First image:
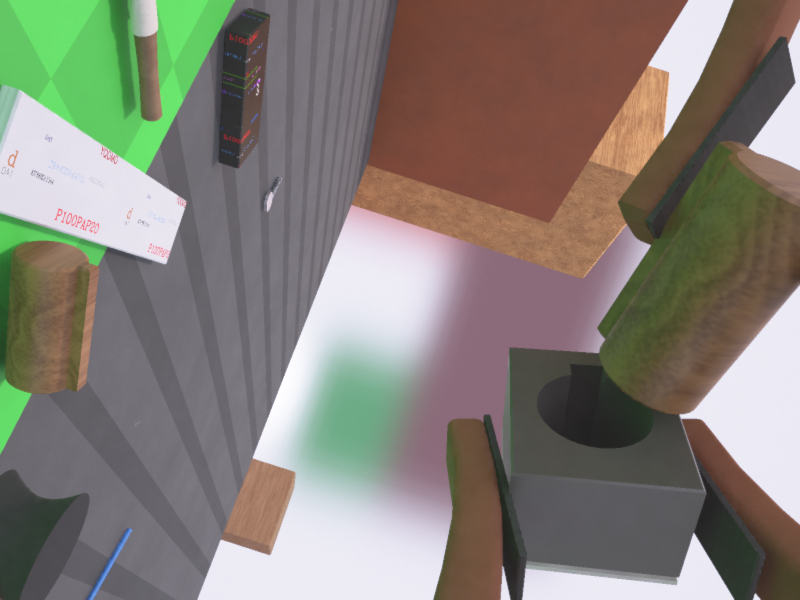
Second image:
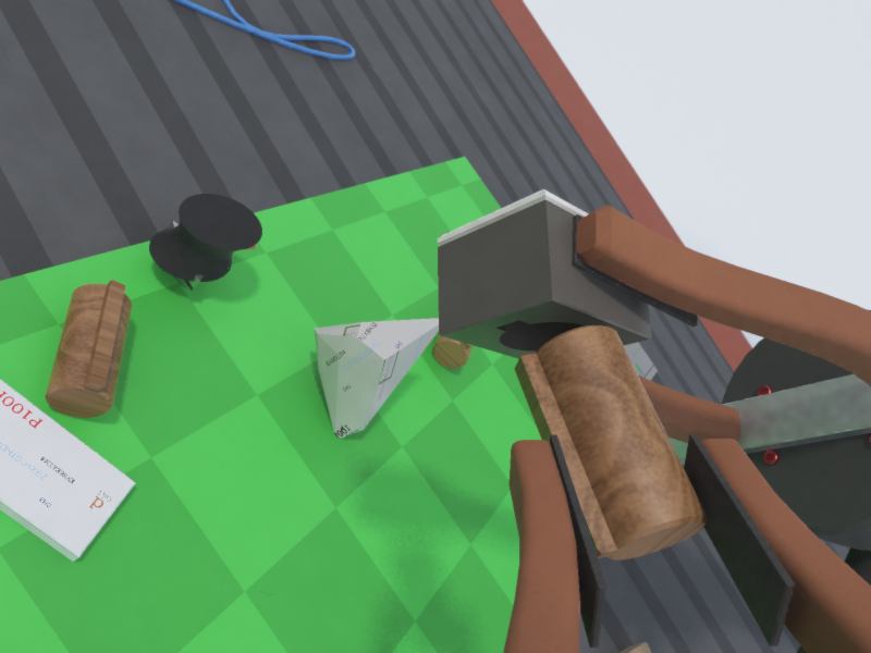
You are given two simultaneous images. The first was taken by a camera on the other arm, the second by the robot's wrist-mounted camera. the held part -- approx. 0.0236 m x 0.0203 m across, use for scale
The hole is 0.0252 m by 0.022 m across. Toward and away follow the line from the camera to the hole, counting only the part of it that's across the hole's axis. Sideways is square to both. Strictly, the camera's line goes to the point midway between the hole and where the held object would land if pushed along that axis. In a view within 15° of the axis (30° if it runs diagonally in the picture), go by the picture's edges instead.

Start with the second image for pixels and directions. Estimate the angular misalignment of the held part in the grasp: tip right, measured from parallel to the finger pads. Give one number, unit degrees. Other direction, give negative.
-15
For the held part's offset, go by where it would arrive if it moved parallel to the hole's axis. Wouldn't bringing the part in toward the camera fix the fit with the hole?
No
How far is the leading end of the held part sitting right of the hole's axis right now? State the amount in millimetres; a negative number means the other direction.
5.5
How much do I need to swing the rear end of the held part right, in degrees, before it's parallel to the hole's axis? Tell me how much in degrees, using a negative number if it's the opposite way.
-17
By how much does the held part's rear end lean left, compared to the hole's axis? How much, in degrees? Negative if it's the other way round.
-17
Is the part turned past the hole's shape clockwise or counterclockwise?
counterclockwise
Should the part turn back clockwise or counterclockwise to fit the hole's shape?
clockwise
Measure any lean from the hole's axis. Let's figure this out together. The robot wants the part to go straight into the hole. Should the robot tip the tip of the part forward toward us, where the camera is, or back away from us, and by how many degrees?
Forward toward us, 10 degrees.
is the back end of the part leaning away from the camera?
no
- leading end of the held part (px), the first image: (645, 377)
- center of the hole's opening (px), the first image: (594, 408)
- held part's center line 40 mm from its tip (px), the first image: (780, 199)
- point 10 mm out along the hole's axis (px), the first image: (601, 367)
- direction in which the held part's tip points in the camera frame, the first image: [-0.31, 0.76, 0.56]
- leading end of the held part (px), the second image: (572, 349)
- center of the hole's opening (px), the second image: (546, 337)
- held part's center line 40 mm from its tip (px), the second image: (650, 524)
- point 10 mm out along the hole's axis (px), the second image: (549, 379)
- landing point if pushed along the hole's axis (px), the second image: (570, 324)
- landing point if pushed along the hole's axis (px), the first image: (640, 400)
